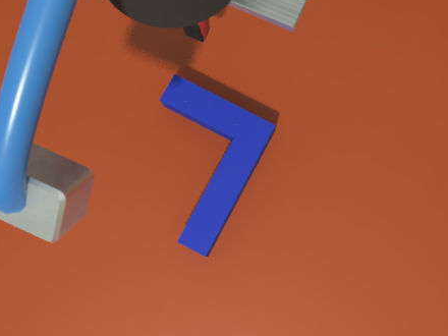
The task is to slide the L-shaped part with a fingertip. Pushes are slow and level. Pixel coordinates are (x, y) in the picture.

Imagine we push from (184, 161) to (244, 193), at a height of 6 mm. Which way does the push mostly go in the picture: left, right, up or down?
right

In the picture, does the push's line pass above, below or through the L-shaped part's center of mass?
Below it

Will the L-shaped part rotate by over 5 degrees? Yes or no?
Yes
